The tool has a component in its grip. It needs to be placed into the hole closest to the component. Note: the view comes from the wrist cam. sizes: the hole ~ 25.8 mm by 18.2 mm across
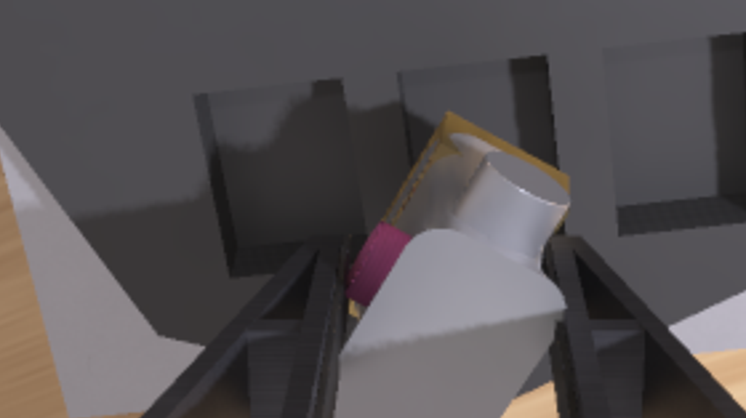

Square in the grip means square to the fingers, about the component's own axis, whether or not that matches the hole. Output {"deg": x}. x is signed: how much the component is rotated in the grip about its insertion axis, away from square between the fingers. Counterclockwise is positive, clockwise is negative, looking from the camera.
{"deg": -29}
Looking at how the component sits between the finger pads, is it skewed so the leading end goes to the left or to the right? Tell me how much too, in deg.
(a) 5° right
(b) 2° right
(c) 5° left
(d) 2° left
a
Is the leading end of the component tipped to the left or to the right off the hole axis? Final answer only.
right
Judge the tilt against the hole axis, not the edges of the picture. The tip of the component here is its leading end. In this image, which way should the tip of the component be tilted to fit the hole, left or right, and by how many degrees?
Left, 5 degrees
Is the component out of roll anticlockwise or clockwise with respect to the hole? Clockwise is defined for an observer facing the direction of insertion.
clockwise
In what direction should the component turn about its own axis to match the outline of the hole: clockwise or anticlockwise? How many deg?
anticlockwise, 35°
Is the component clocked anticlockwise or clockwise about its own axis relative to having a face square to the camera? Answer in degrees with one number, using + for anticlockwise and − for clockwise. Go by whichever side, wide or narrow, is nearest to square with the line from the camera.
-21
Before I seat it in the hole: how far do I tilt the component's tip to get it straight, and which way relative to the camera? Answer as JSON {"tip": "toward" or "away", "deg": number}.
{"tip": "toward", "deg": 3}
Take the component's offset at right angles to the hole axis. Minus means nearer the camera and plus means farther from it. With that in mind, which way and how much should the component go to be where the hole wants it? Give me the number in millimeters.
-3.5 mm
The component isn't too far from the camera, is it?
Yes, it is.
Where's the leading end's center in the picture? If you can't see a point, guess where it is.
(459, 218)
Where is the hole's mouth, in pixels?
(483, 159)
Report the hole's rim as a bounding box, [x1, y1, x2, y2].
[396, 54, 566, 257]
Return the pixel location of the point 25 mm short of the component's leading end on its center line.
(441, 333)
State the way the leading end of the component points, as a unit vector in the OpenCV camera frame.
[0.08, -0.29, 0.95]
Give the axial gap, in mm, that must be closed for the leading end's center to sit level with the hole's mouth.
7.9 mm
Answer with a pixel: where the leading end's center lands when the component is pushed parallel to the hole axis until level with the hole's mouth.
(458, 185)
